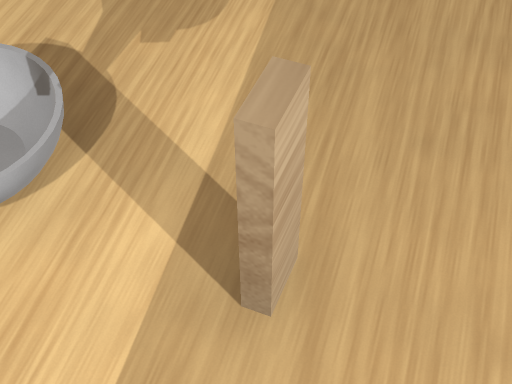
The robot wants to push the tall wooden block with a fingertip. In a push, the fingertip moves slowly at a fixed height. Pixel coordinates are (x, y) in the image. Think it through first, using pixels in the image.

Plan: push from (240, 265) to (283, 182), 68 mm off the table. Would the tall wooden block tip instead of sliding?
Center of mass: (271, 201)
The push is 68 mm up, and the edge of the base is 16 mm past the center of mass.
Tipping takes table friction over about 0.2, and most tables have more.
Answer: Yes.
